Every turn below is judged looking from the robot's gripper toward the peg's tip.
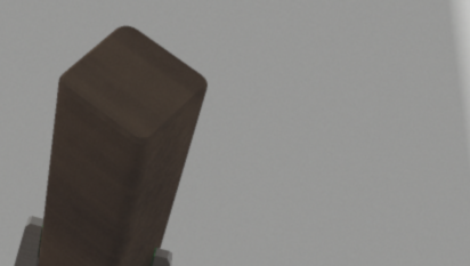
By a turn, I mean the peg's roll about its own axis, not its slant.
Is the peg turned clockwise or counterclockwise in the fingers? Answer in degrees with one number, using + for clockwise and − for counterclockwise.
-26
